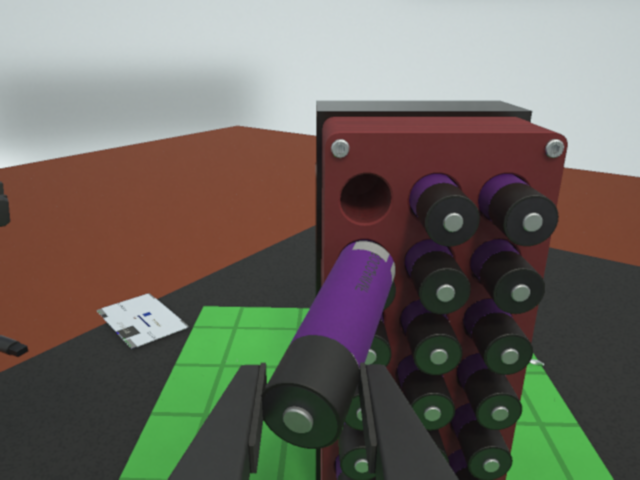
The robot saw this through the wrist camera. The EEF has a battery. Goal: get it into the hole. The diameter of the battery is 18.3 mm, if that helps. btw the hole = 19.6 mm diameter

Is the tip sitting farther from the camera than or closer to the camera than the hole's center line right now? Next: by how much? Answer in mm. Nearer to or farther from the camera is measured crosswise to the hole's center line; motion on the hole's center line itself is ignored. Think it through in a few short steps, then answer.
Tip at [366, 266], hole at [365, 199]
Gap along the axis ≈ 39.4 mm
Pushed straight in, it lands at [356, 224]
Its miss has a component of 21.1 px farther from the camera
Scale that way ≈ 2.46 px/mm
Offset = 21.1 / 2.46 = 8.6 mm
Answer: 8.6 mm farther

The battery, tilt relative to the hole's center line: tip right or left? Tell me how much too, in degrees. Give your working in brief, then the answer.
Tip at [366, 266]
50 mm back along its center line: [320, 370]
If it were straight, that would be at [389, 360]
The difference has a component of 70.3 px left
At about 4.38 px/mm, that's 70.3 / 4.38 = 16.1 mm
Its tail end leans asin(16.1 / 50) = 19° that way, so its tip points right
Answer: 19° right
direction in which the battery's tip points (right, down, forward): [0.30, -0.43, 0.85]
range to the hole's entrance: 19.4 cm
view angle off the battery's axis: 32°
